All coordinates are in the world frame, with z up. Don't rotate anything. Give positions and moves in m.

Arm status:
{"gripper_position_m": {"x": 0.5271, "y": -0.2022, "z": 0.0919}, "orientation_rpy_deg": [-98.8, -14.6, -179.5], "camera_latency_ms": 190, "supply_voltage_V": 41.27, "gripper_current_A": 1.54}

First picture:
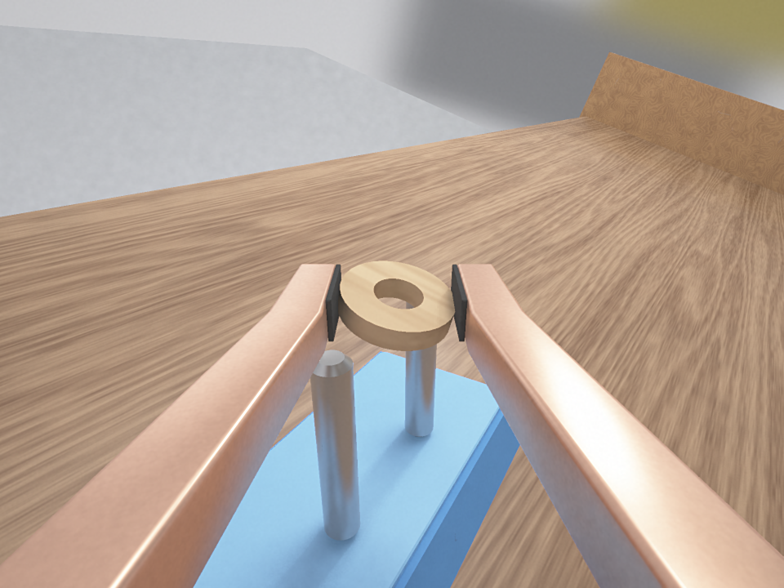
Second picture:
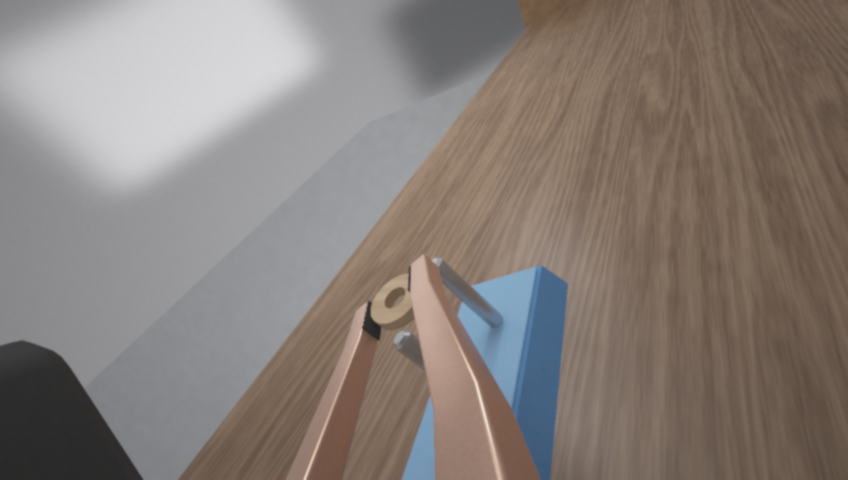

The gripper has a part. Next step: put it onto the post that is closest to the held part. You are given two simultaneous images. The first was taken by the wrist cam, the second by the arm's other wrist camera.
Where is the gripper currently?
{"x": 0.5271, "y": -0.2022, "z": 0.0919}
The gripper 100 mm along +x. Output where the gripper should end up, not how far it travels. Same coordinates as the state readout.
{"x": 0.6271, "y": -0.2022, "z": 0.0919}
